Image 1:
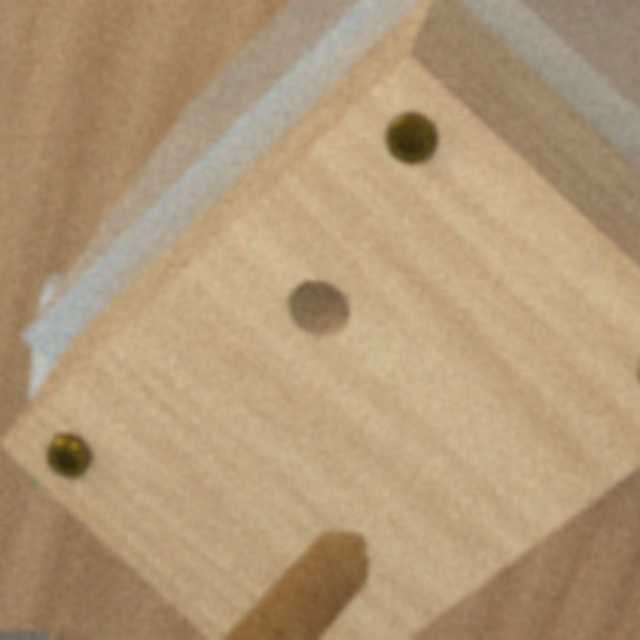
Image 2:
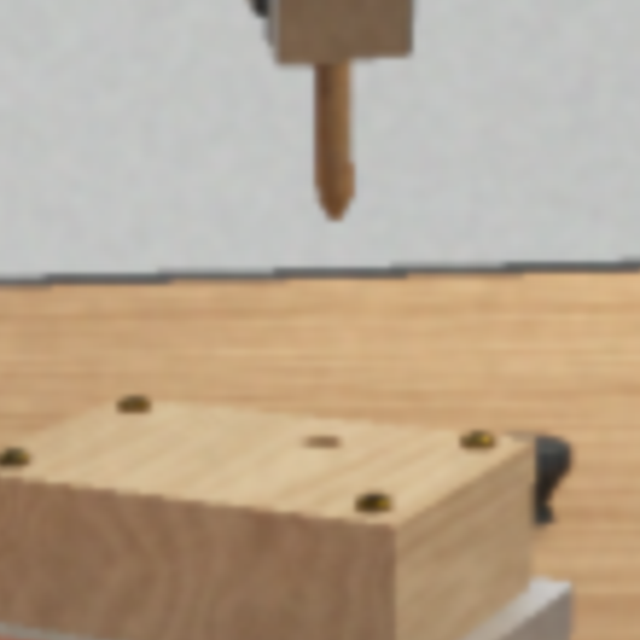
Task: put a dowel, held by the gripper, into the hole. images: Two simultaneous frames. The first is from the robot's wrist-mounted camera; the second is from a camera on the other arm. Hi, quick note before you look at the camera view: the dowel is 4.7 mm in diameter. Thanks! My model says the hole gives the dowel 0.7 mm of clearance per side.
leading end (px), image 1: (358, 541)
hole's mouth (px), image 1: (318, 308)
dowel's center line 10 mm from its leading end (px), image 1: (290, 617)
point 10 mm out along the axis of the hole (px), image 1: (295, 367)
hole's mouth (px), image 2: (321, 442)
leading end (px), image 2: (335, 221)
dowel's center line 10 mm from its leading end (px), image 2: (333, 139)
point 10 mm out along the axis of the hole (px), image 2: (321, 367)
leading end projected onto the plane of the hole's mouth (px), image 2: (336, 460)
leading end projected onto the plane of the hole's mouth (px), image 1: (417, 326)

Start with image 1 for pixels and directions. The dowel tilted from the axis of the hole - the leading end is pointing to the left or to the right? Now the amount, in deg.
right, 18 degrees

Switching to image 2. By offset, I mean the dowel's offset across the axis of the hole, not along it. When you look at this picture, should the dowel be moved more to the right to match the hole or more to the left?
left

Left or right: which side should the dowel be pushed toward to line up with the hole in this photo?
left

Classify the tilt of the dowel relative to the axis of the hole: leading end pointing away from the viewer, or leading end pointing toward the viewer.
toward
